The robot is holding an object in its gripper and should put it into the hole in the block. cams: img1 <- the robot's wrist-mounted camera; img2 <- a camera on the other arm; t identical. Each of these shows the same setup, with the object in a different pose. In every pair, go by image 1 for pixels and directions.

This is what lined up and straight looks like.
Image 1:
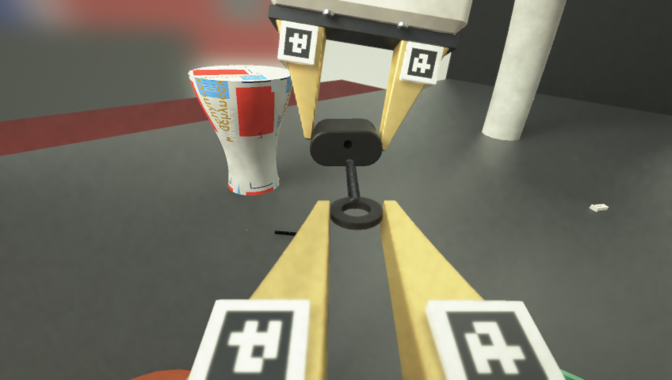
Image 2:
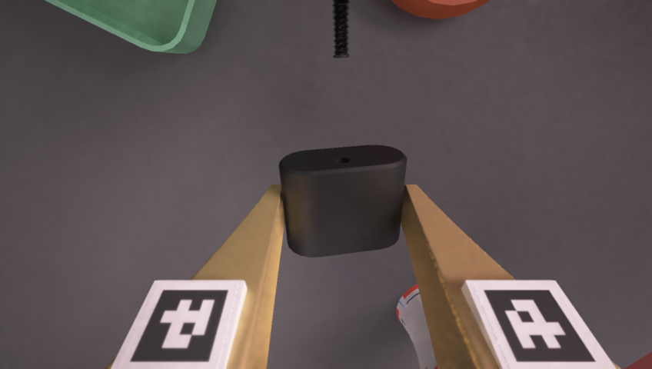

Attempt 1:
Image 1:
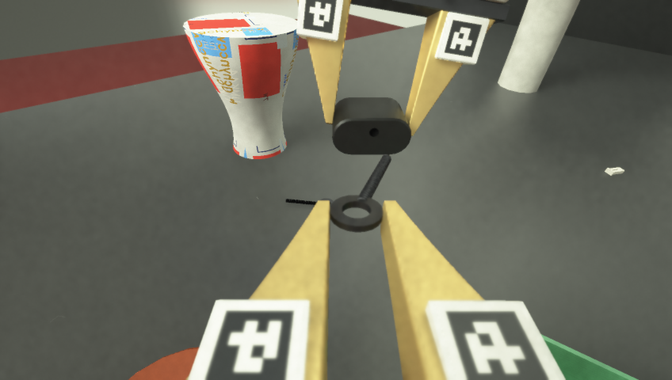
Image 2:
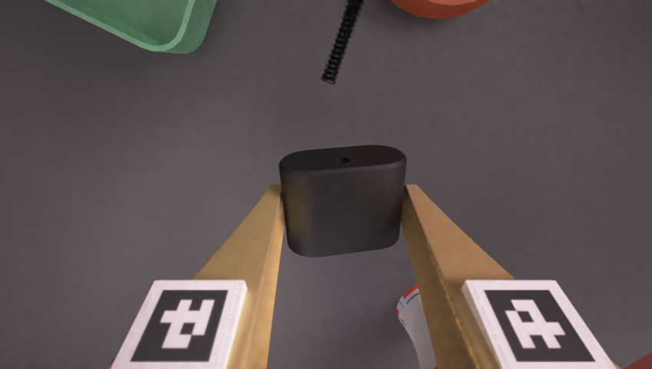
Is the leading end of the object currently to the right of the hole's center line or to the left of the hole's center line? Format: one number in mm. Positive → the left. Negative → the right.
-2.5
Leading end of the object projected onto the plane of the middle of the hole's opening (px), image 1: (380,135)
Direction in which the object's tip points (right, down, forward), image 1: [0.37, -0.49, 0.79]

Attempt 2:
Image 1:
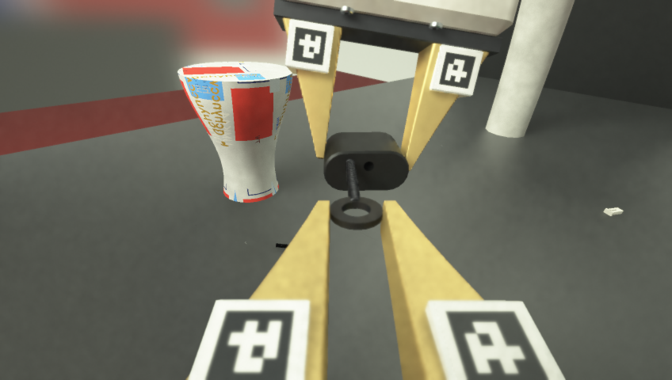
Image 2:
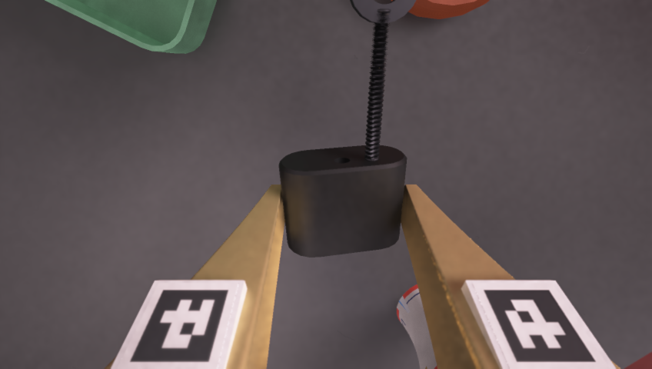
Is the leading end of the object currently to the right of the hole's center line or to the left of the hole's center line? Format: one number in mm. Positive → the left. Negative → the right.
7.1
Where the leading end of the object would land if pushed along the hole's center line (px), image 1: (350,163)
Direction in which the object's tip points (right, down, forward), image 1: [0.01, -0.45, 0.89]

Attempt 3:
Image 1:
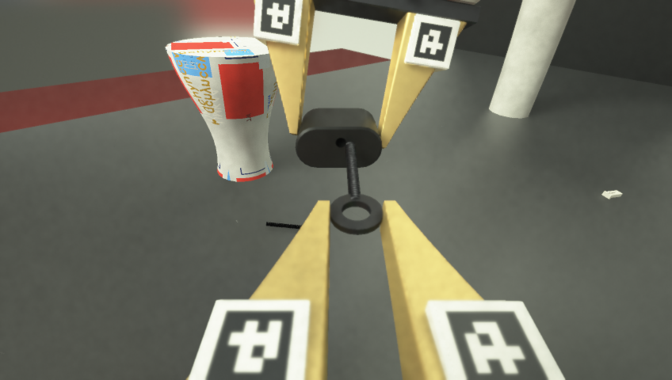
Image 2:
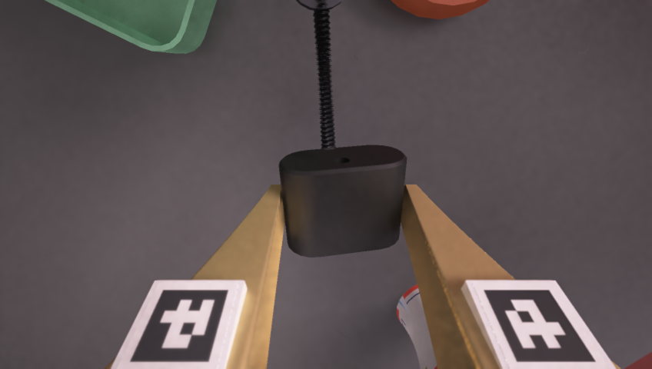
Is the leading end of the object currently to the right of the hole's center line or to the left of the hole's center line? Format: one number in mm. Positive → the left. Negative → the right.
-3.6
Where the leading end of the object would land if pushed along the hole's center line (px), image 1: (349,142)
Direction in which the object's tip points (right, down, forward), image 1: [0.00, -0.62, 0.78]
